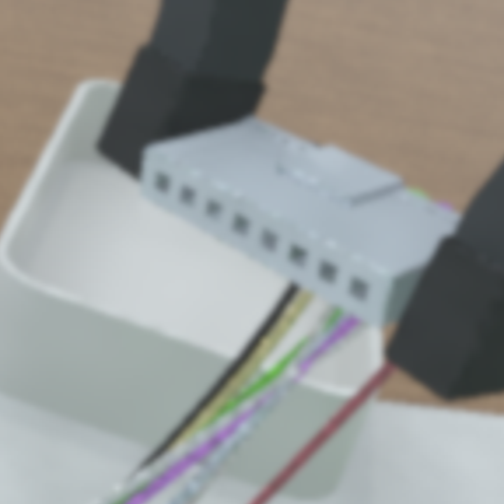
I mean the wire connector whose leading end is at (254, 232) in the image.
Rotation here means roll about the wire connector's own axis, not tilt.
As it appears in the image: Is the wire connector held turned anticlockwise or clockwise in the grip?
anticlockwise

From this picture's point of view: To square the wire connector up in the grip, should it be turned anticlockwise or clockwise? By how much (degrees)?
clockwise, 7°

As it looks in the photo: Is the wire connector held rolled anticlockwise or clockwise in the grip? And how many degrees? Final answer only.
anticlockwise, 7°

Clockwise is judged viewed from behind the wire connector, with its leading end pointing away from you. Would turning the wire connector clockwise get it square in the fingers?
no
